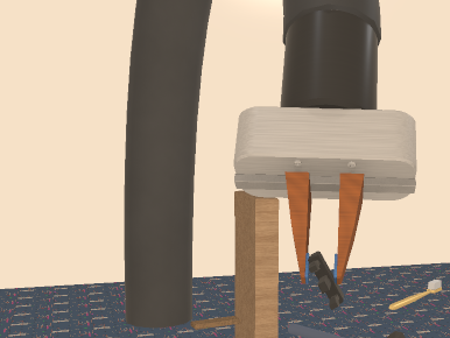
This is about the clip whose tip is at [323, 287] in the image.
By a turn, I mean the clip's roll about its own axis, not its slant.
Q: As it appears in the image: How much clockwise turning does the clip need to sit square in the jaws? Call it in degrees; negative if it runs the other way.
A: 30
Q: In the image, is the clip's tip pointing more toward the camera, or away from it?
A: Toward
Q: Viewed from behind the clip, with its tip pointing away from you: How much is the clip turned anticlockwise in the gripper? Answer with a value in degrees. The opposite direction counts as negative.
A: -30
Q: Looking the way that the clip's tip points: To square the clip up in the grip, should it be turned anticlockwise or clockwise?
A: Anticlockwise
